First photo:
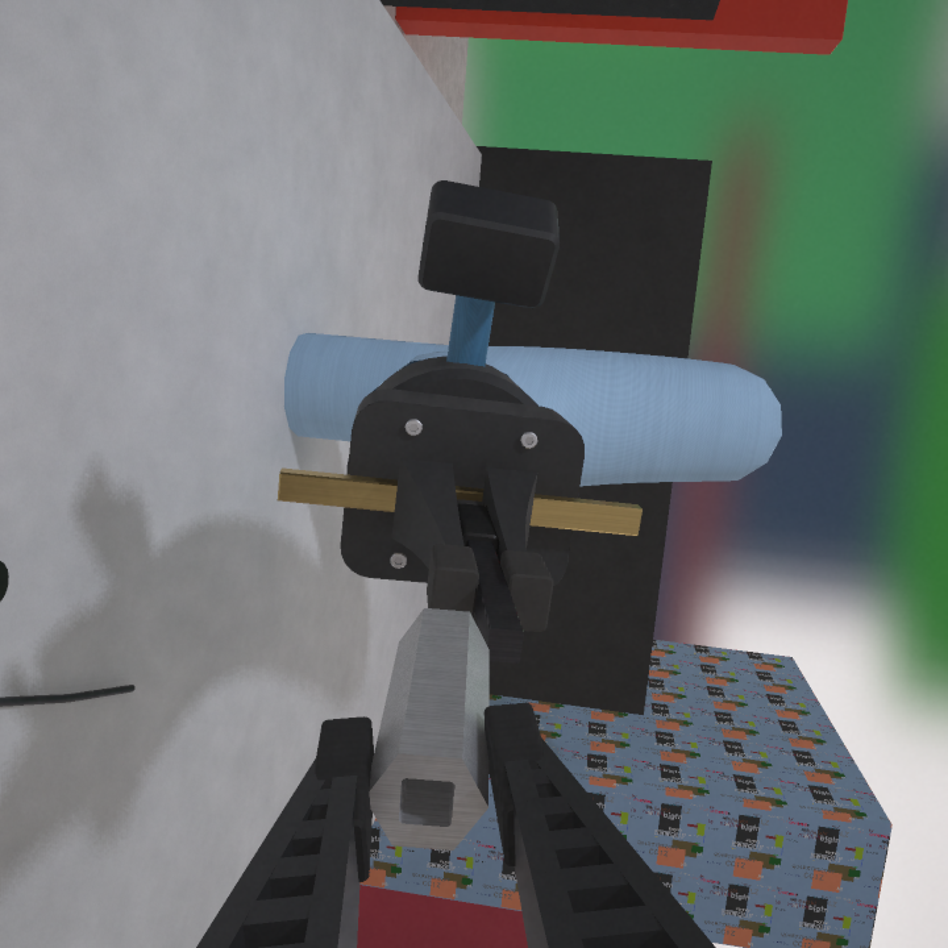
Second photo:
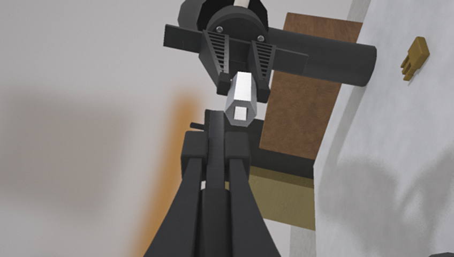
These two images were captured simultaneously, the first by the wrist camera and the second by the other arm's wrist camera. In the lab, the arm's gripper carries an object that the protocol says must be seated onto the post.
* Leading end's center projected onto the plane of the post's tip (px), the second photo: (240, 116)
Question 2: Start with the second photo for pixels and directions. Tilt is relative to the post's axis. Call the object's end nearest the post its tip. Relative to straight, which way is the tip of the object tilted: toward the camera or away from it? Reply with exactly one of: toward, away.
toward
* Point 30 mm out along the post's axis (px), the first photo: (529, 733)
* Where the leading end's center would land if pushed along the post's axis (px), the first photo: (443, 638)
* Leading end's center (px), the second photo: (240, 113)
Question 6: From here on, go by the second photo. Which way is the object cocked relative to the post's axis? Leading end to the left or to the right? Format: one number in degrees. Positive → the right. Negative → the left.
-5
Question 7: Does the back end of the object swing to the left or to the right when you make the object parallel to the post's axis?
Left
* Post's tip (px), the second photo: (217, 116)
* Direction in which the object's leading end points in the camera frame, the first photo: [0.00, -0.27, 0.96]
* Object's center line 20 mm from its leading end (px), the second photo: (242, 97)
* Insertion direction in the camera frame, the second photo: [0.02, 0.53, -0.85]
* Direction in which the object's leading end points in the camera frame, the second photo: [-0.08, 0.48, -0.88]
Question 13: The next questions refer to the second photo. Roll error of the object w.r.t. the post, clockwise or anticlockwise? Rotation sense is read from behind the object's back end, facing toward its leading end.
Anticlockwise
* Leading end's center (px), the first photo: (444, 644)
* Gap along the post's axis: 2.6 mm
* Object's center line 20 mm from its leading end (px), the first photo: (437, 706)
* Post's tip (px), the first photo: (504, 646)
